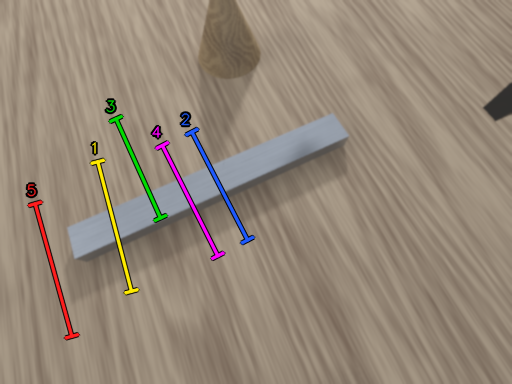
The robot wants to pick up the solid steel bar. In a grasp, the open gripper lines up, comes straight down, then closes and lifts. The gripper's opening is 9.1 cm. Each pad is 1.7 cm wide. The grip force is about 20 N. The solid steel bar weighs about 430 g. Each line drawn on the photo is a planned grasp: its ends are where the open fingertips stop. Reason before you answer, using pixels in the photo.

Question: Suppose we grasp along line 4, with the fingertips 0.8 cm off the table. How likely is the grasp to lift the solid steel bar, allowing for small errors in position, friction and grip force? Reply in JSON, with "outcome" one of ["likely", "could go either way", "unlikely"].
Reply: Open fingertips: [162, 145] and [217, 255]
Way in: clear.
The fingers overlap it by 0.5 cm from their tips.
Width at the pads: 2.2 cm
Once gripped, the pads press on it head-on.
Weight: about 430 g
Center of mass: [217, 183], 2.2 cm horizontally from the middle of where it's gripped
The pads can hold that.
Answer: {"outcome": "likely"}
